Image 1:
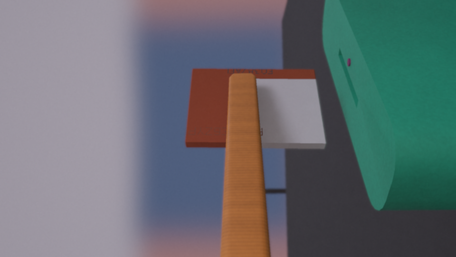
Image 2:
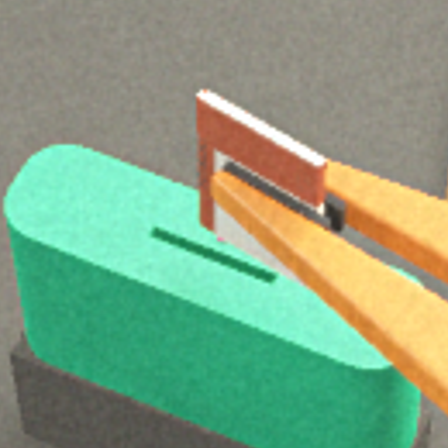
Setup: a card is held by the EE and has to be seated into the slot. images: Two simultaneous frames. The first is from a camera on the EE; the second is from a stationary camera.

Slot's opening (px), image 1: (347, 75)
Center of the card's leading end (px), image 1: (319, 106)
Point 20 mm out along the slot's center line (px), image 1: (270, 77)
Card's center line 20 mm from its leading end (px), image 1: (237, 105)
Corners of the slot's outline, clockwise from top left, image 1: (339, 47), (358, 100), (356, 108), (338, 55)
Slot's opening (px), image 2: (213, 255)
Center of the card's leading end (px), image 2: (259, 255)
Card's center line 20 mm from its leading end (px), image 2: (260, 177)
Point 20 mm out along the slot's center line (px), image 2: (210, 182)
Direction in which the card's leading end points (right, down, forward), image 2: [-0.06, 0.47, 0.88]
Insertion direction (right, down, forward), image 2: [-0.05, 0.45, 0.89]
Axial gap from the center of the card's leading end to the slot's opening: 8 mm
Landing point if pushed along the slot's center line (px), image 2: (259, 284)
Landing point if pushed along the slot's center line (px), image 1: (354, 106)
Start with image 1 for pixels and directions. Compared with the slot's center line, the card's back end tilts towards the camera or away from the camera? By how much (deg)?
1 deg towards
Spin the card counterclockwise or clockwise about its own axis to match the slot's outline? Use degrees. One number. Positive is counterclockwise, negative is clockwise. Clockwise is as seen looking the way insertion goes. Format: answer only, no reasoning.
+11
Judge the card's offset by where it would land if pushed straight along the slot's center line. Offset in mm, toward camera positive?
7 mm
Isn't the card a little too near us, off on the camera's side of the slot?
Yes
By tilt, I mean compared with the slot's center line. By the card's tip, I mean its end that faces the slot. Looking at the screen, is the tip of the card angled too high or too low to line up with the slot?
Too low
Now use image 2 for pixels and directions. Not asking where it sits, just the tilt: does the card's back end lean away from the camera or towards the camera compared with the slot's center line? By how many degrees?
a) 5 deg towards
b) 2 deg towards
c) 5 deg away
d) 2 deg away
d
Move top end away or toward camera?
toward
